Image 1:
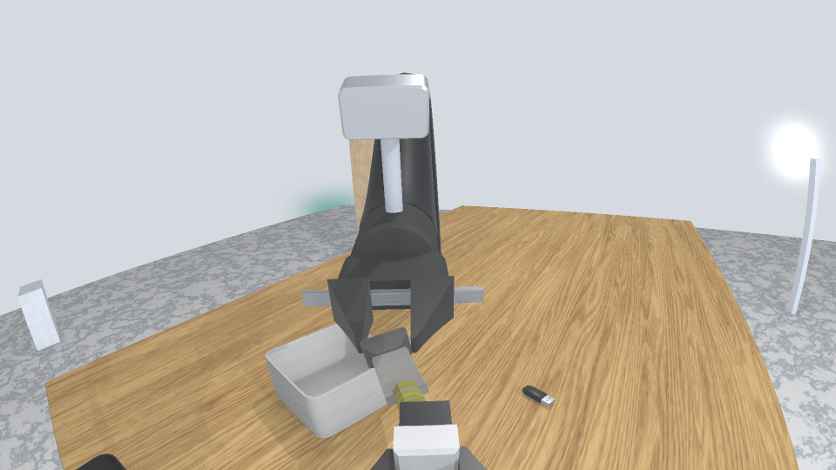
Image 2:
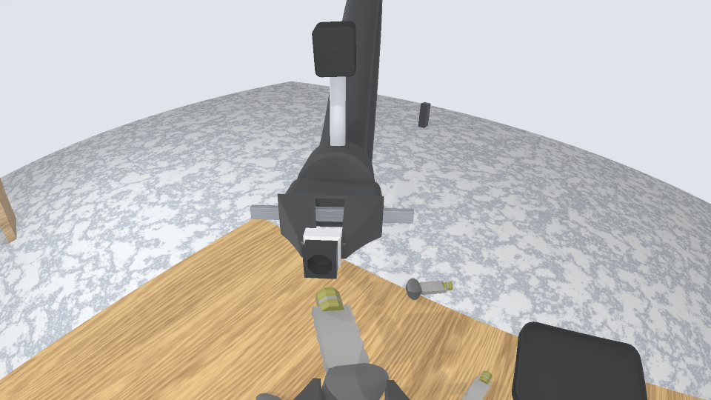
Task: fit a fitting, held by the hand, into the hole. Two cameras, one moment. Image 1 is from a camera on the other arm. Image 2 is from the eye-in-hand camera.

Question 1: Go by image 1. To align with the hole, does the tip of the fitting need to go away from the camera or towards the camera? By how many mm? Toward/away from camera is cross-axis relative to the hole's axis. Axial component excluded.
towards, 10.0 mm
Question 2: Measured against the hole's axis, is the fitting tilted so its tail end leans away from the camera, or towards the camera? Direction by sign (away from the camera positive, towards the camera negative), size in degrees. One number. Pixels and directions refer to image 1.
9
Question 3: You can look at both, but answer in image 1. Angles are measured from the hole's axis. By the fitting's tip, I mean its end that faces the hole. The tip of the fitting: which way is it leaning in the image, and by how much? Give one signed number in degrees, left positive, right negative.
-16°
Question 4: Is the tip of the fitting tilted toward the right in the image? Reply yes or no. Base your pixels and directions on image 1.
yes
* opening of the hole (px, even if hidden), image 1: (425, 416)
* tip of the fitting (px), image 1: (413, 409)
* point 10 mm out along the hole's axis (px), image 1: (424, 397)
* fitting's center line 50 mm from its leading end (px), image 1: (388, 351)
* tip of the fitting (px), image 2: (326, 294)
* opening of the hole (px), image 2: (319, 265)
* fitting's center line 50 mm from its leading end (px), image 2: (351, 378)
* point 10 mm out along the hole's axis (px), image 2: (317, 276)
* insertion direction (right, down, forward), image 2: [0.01, -0.38, 0.92]
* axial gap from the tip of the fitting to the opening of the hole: 12.6 mm
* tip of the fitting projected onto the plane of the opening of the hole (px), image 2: (329, 280)
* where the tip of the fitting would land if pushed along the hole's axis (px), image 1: (413, 432)
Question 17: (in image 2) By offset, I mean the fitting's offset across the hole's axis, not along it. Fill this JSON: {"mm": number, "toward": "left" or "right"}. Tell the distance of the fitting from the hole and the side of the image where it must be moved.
{"mm": 6.3, "toward": "left"}
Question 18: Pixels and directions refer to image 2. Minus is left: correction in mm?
-6.3 mm
